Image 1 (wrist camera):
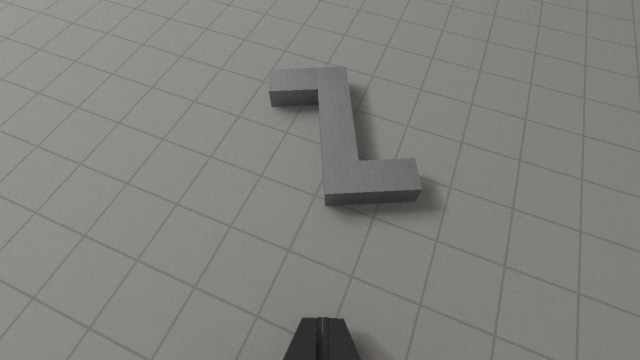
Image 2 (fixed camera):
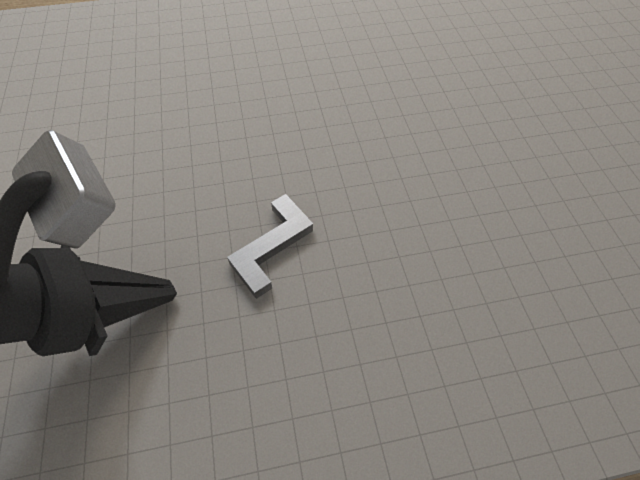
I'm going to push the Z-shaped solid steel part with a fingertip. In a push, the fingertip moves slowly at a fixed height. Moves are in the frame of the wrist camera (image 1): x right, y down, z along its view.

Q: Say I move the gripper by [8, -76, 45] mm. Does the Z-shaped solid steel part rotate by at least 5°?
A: No

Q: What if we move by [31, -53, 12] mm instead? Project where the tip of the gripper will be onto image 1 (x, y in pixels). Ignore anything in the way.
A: [396, 188]
